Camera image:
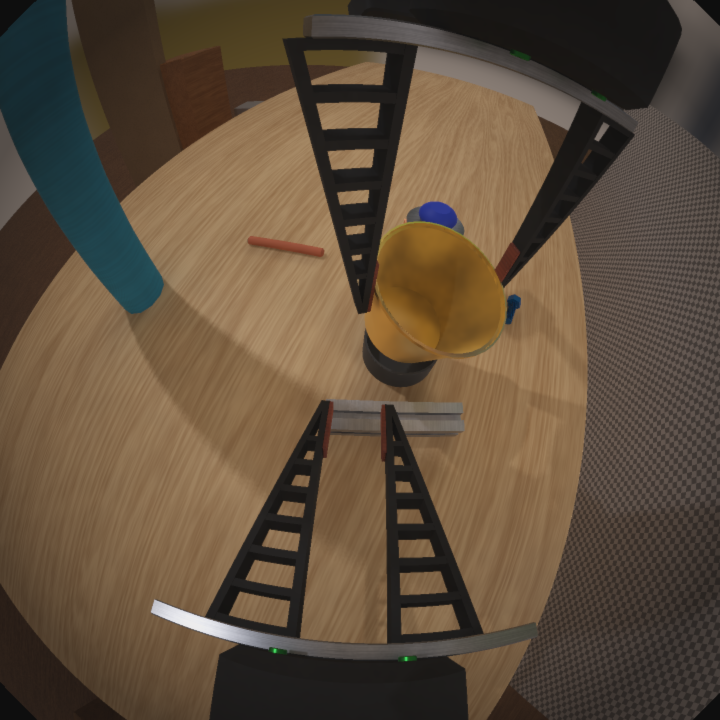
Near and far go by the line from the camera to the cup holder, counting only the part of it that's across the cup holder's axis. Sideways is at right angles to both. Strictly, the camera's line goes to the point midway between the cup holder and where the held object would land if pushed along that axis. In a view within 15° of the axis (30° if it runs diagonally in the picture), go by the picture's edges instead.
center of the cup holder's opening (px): x=404, y=338
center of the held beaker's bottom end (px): x=404, y=323
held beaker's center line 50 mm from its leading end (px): x=445, y=284
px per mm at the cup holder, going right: 1.4
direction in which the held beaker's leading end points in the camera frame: [-0.27, 0.27, 0.92]
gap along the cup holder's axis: 30.8 mm
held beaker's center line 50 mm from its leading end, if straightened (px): x=422, y=268
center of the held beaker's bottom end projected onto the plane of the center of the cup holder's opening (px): x=396, y=346
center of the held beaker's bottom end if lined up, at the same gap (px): x=412, y=314
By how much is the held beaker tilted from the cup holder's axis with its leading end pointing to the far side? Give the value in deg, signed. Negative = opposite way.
4
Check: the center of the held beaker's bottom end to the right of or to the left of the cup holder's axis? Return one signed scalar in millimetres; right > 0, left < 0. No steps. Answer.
-3.0
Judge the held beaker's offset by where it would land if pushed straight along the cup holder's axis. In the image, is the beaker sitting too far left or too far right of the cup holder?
Left
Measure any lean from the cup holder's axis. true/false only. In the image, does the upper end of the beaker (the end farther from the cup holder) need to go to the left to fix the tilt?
true
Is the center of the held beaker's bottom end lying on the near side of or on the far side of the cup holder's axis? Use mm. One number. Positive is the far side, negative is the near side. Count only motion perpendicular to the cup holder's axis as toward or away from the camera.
-8.4
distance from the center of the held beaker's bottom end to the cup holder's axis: 8.9 mm
